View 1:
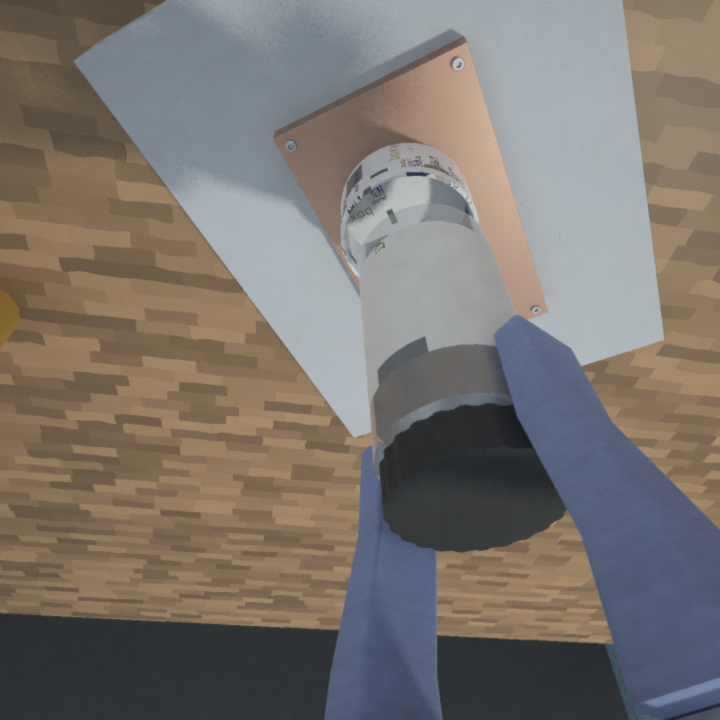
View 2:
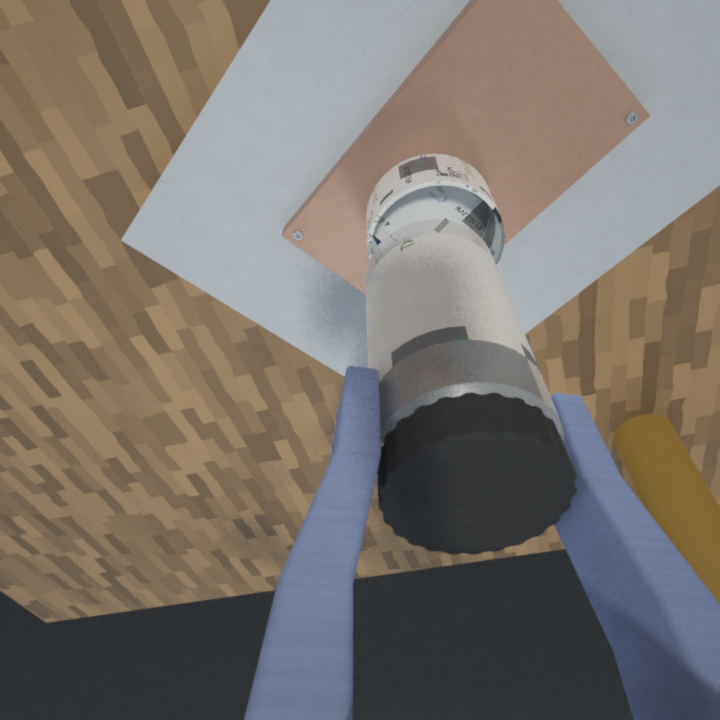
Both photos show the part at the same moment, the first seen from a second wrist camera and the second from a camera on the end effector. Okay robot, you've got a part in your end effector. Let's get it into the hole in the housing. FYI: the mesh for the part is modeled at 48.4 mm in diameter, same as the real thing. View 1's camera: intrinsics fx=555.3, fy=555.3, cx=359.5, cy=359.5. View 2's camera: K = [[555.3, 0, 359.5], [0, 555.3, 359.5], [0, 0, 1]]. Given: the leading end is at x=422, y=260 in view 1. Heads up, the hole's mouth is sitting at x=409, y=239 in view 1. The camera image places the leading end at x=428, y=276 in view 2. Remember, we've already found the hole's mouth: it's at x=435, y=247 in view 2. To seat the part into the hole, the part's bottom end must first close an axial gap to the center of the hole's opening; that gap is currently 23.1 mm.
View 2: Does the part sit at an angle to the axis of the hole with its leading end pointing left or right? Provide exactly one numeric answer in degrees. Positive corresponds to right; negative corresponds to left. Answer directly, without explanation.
-1
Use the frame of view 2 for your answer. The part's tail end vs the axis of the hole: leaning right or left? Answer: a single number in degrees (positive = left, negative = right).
-1
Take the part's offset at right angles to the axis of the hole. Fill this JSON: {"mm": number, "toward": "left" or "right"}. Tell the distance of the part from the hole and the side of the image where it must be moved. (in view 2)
{"mm": 5, "toward": "right"}
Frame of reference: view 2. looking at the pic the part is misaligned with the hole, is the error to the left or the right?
to the left
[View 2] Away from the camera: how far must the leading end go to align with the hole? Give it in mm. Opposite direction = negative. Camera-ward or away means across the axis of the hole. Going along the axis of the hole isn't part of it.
2
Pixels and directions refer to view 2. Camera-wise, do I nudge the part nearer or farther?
farther
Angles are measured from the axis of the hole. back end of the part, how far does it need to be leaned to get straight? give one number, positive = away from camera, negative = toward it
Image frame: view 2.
+2°
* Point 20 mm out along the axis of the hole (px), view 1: x=414, y=266
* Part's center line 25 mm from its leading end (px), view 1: x=432, y=302
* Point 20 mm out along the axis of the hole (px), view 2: x=441, y=273
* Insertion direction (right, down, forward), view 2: [0.00, -0.65, 0.76]
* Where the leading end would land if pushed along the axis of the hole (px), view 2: x=423, y=246
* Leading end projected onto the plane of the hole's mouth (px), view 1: x=417, y=229
